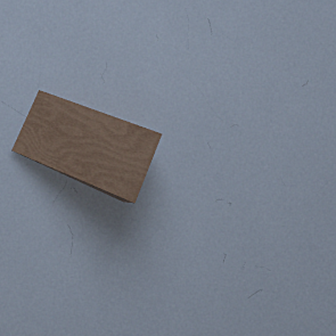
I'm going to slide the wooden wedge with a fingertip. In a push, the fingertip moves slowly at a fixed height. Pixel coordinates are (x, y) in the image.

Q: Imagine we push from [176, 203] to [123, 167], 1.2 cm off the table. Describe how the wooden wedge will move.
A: It slides along with almost no turn.
